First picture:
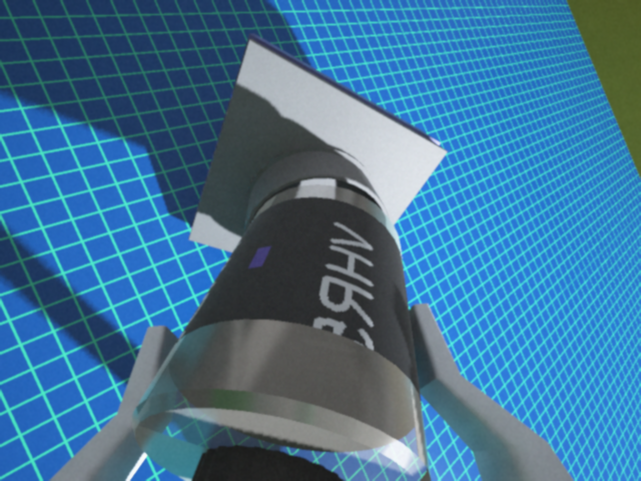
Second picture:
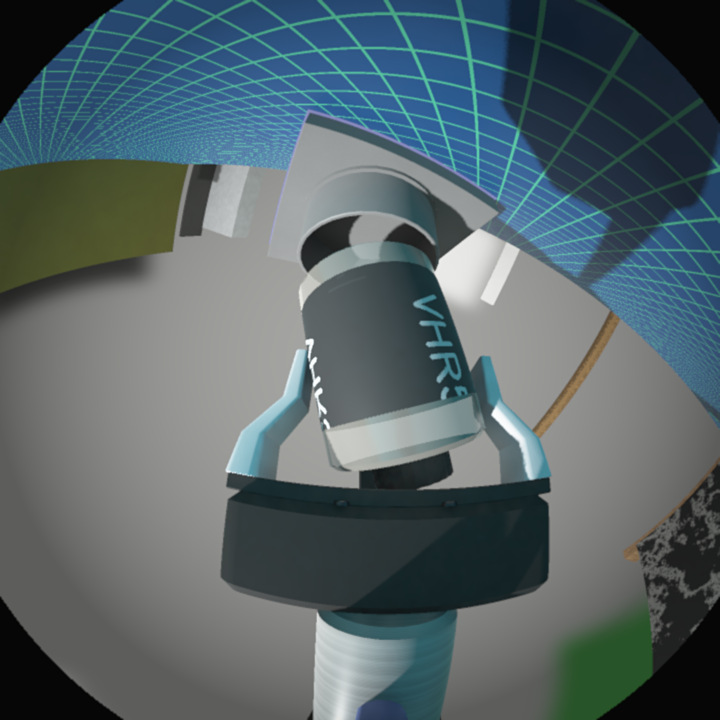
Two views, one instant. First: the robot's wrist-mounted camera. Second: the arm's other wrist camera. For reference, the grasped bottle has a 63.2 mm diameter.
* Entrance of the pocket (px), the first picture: [319, 244]
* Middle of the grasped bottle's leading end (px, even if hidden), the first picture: [323, 251]
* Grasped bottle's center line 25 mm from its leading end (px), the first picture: [313, 294]
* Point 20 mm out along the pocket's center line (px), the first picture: [324, 273]
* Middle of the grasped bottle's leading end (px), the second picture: [366, 283]
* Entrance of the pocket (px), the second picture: [368, 263]
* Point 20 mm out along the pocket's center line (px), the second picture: [366, 299]
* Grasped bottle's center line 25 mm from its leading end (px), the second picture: [378, 331]
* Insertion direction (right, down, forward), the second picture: [0.04, -0.96, 0.26]
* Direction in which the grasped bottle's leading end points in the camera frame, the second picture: [-0.21, -0.94, 0.28]
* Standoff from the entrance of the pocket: 10 mm
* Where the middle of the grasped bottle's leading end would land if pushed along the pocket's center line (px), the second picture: [366, 267]
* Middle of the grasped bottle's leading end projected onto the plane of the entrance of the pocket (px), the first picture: [320, 238]
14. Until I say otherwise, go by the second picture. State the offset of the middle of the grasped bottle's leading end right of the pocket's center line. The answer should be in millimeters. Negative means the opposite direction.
-1
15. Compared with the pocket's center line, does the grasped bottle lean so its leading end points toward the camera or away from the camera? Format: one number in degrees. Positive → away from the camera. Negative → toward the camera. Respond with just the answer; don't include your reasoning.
1
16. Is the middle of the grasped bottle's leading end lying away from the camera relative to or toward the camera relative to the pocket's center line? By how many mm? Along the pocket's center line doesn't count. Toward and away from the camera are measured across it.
Away, 4 mm
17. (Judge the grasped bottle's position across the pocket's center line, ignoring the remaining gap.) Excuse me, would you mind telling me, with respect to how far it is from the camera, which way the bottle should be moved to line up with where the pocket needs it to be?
Nearer the camera
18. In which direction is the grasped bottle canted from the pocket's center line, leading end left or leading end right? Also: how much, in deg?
Left, 15°
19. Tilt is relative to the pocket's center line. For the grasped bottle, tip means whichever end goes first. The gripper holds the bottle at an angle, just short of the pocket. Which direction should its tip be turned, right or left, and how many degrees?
Right, 15 degrees
